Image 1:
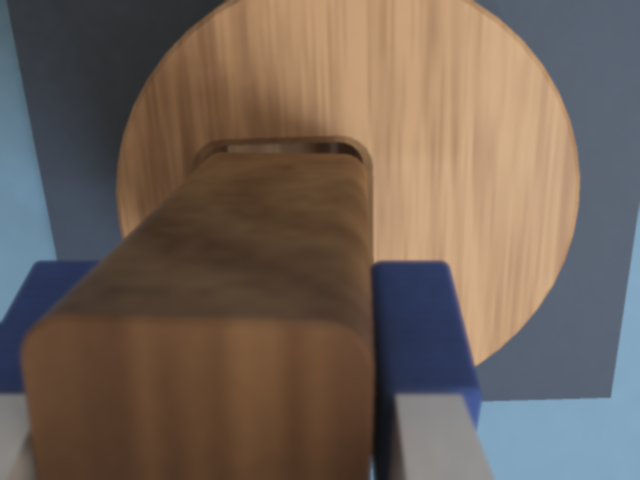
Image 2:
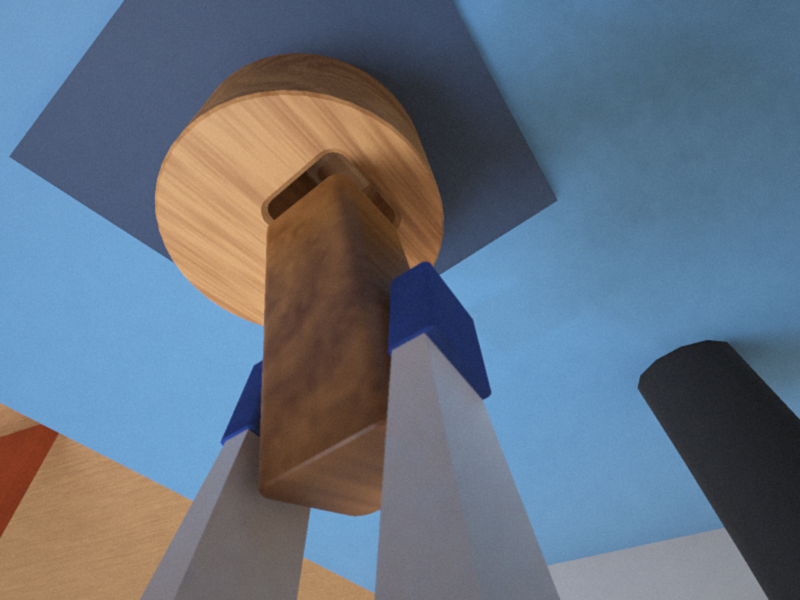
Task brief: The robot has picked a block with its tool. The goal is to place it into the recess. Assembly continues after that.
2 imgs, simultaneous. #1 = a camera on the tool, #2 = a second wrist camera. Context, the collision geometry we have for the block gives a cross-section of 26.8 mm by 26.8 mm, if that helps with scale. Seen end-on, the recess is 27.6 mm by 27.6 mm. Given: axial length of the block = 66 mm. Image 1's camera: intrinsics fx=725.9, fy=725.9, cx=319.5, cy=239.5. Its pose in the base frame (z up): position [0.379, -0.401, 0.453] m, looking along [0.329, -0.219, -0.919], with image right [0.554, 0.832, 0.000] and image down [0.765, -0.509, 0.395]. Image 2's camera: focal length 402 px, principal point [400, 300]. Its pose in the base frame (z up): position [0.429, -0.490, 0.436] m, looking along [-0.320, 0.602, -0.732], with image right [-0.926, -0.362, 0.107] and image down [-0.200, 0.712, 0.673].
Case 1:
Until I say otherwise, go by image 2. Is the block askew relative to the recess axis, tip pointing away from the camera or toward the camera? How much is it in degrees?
Toward, 2°

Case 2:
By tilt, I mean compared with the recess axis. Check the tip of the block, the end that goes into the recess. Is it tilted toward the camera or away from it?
Toward the camera

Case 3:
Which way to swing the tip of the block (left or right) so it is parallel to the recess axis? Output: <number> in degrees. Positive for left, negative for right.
-6

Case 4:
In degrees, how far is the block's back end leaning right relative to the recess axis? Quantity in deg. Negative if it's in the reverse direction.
6

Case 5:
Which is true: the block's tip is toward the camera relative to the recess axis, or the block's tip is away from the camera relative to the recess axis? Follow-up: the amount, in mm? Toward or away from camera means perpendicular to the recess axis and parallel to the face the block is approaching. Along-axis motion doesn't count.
Away, 1 mm

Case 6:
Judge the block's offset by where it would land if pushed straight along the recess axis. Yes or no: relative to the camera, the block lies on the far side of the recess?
Yes

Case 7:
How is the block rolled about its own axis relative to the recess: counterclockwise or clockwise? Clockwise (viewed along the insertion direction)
Clockwise

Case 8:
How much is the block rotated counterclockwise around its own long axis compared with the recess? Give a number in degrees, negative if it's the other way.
-2
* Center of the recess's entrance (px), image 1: [285, 223]
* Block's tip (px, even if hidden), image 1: [284, 233]
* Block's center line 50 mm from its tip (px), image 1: [233, 379]
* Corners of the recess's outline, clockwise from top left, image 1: [198, 149], [363, 143], [365, 291], [213, 296]
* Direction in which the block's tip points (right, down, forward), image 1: [0.05, -0.30, 0.95]
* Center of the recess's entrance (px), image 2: [333, 216]
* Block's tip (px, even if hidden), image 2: [334, 232]
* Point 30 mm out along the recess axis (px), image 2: [331, 286]
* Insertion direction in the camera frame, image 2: [-0.11, -0.67, 0.73]
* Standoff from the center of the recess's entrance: 7 mm
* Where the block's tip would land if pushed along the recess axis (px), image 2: [334, 219]
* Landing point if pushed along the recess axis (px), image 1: [286, 218]

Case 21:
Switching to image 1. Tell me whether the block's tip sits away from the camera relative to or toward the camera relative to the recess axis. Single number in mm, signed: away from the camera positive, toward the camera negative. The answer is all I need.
-1
